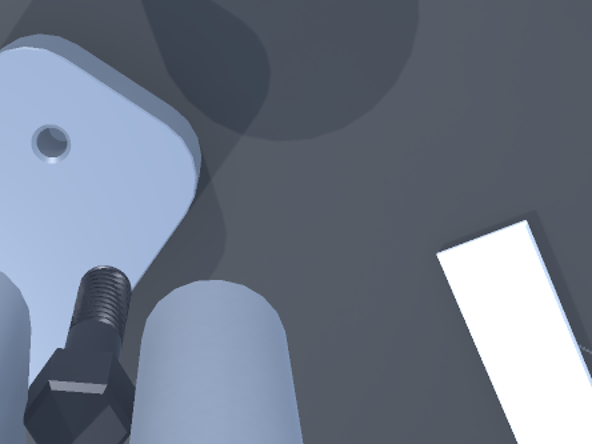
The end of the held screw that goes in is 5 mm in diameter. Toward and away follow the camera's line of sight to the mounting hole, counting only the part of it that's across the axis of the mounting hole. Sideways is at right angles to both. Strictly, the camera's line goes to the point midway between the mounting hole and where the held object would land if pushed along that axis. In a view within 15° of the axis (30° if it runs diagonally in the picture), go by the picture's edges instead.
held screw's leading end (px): (106,287)
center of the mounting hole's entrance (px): (51,143)
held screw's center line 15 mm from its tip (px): (86,381)
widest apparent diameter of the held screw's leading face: 51 px
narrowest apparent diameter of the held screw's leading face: 43 px
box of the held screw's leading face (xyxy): [80, 264, 131, 308]
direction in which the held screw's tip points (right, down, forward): [0.09, -0.40, 0.91]
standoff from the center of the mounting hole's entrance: 83 mm
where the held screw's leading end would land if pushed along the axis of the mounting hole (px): (178,91)

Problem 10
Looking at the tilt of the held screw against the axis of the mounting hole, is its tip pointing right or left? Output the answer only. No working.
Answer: left

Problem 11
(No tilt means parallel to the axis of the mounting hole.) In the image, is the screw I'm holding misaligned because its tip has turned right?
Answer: No

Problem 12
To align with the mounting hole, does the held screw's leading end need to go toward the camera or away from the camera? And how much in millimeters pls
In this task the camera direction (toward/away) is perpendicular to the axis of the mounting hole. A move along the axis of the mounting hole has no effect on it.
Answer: 19 mm away

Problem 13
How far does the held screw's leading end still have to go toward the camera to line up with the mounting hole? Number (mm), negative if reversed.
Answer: -19

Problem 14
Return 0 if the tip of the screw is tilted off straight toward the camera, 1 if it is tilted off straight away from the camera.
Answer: 0

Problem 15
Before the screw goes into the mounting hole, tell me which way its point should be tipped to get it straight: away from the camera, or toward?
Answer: Away
